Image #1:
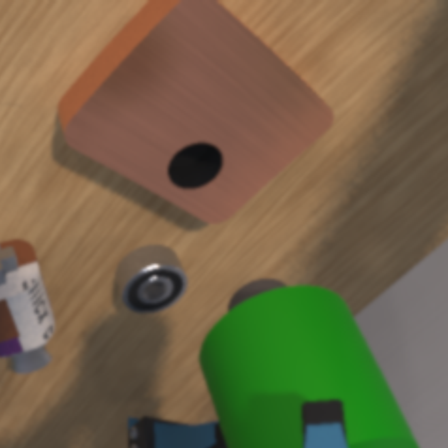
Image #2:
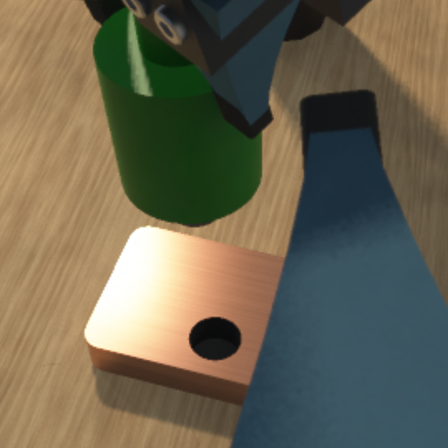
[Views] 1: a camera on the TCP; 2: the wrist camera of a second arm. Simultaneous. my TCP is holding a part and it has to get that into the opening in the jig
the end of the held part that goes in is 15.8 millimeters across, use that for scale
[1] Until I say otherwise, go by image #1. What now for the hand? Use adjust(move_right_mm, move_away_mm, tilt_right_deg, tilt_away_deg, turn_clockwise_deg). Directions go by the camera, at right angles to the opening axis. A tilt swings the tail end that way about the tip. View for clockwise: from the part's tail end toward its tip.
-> adjust(2.3, 4.9, 3, 2, 0)
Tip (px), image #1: (258, 300)
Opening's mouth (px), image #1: (195, 166)
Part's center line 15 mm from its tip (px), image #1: (278, 347)
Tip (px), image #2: (195, 206)
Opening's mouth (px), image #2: (215, 338)
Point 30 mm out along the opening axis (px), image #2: (215, 283)
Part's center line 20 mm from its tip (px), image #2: (189, 151)
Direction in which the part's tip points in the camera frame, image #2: [0.00, 0.56, 0.83]
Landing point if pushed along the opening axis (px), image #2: (199, 335)
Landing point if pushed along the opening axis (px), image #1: (183, 159)
